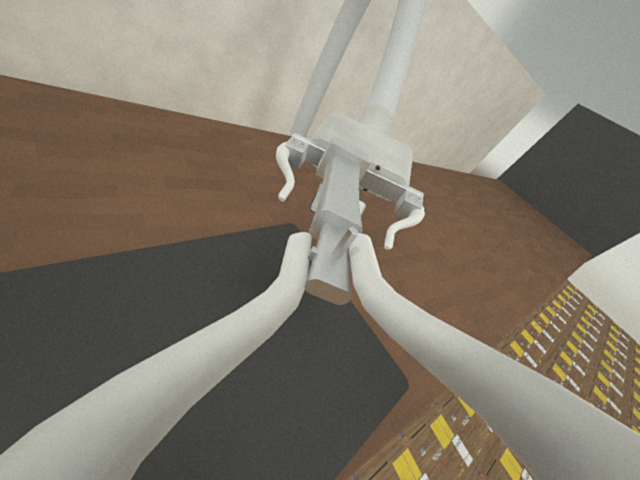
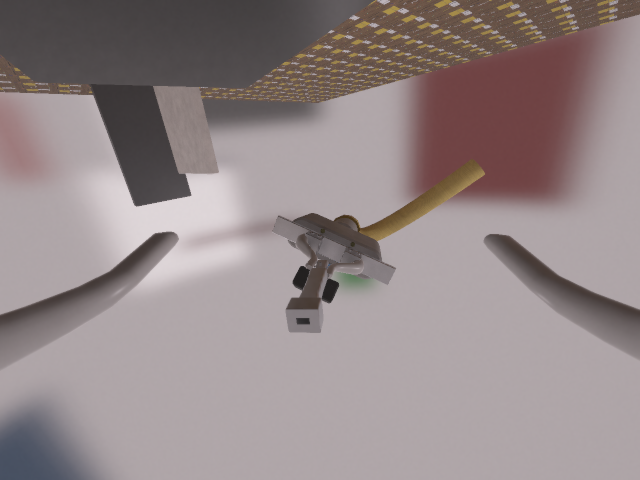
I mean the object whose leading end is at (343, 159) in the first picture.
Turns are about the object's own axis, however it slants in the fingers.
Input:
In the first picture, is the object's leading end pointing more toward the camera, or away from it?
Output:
away
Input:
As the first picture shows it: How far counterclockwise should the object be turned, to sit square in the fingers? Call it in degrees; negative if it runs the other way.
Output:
26
